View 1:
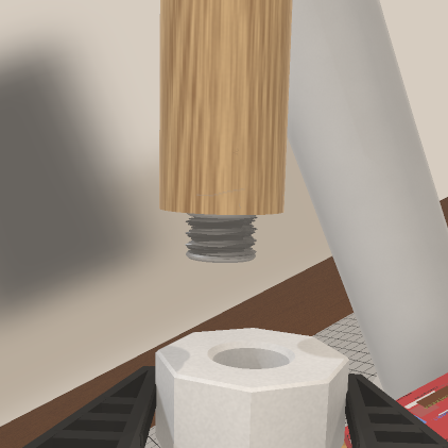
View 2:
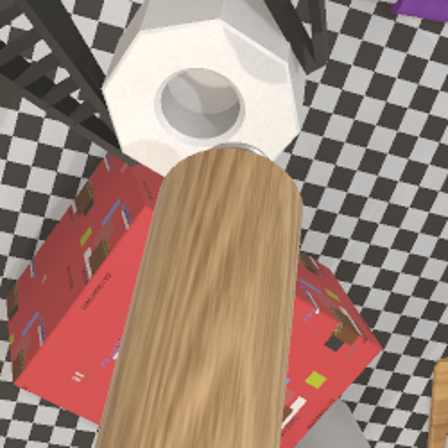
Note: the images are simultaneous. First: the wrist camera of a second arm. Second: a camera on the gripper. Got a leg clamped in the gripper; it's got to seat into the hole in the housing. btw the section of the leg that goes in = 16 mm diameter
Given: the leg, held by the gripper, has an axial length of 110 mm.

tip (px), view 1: (220, 257)
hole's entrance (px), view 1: (251, 354)
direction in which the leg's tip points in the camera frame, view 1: [-0.03, 0.98, 0.19]
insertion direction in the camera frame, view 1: [-0.03, 0.98, 0.19]
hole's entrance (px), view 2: (199, 108)
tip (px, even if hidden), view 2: (235, 173)
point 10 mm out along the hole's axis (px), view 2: (192, 136)
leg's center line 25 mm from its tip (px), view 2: (220, 260)
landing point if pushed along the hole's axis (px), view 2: (246, 115)
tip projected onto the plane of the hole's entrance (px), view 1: (218, 344)

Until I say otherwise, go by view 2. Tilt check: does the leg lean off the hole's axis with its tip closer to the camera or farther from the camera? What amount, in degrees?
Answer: 0 degrees
